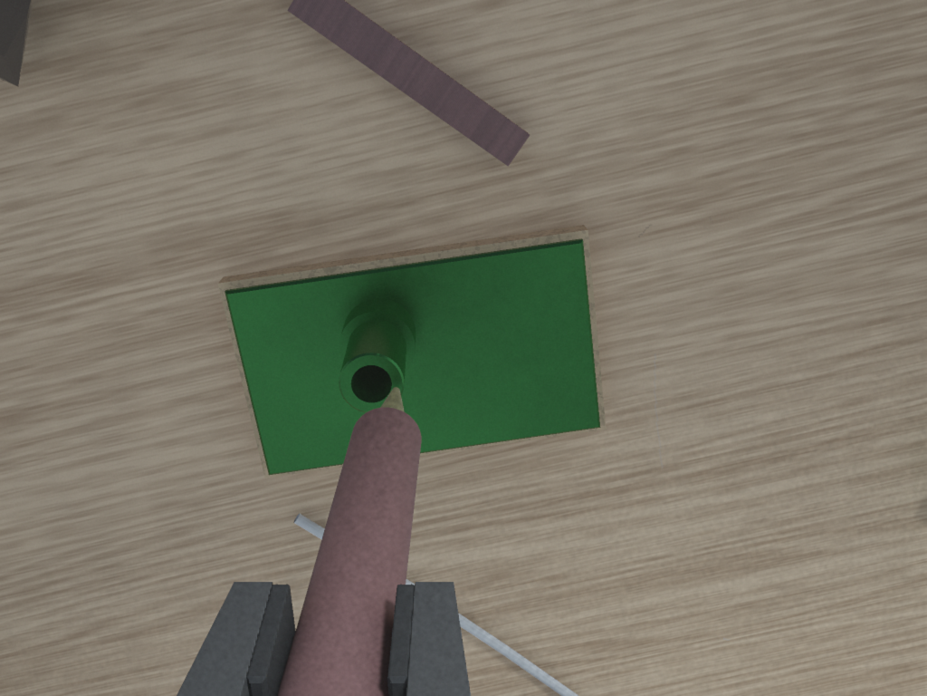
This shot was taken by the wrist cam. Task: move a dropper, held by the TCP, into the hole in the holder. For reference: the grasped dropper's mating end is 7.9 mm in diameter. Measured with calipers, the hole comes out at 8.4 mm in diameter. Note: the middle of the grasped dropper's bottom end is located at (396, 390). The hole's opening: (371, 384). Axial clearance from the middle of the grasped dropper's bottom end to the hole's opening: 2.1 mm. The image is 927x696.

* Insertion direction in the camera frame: [-0.04, -0.33, 0.94]
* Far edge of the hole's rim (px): (369, 402)
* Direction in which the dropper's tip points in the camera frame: [0.00, -0.34, 0.94]
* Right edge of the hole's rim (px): (391, 386)
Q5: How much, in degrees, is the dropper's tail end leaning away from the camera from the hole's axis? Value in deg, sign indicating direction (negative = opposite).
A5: 1
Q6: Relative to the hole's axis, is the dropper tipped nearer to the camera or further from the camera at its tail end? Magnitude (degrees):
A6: 1 degree further
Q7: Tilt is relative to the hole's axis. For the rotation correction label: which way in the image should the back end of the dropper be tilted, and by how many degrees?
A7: Right, 2°
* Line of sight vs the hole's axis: 23 degrees
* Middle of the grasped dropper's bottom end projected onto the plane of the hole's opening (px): (396, 386)
